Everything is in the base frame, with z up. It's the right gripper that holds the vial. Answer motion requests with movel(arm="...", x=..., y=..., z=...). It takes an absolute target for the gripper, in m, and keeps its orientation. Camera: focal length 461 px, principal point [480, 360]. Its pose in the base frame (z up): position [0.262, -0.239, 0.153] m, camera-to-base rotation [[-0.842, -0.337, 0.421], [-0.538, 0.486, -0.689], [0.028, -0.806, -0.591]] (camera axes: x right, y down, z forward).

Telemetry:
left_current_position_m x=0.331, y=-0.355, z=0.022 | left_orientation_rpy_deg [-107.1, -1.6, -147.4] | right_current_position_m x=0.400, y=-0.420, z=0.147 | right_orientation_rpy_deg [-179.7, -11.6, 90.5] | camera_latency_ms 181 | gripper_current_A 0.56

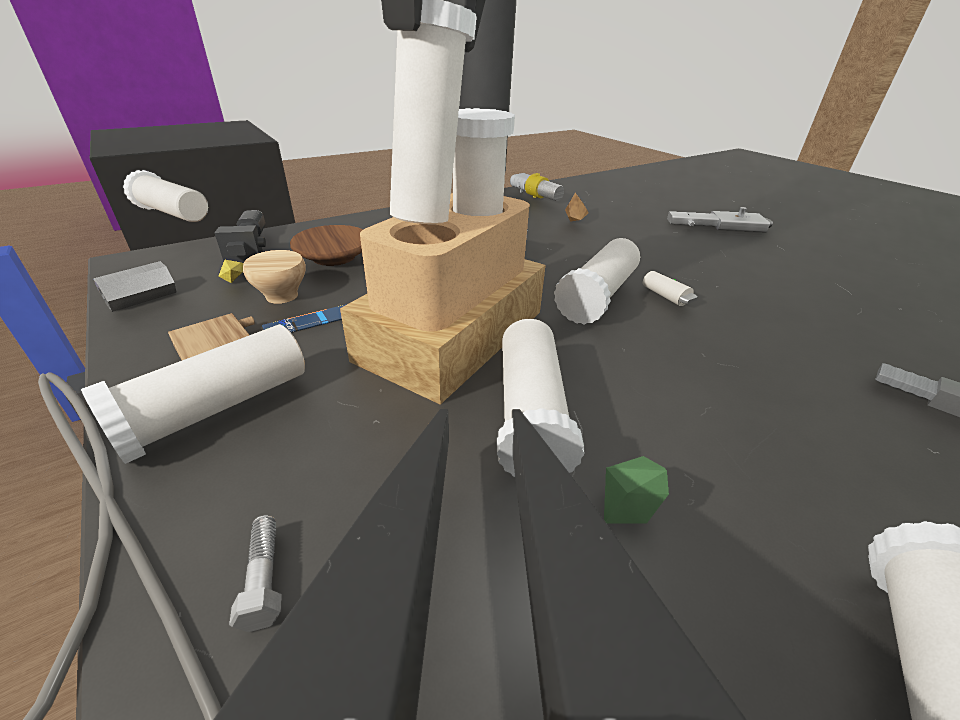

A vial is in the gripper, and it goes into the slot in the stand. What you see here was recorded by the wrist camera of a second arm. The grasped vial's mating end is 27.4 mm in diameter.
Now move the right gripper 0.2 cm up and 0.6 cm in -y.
movel(arm="right", x=0.400, y=-0.426, z=0.149)
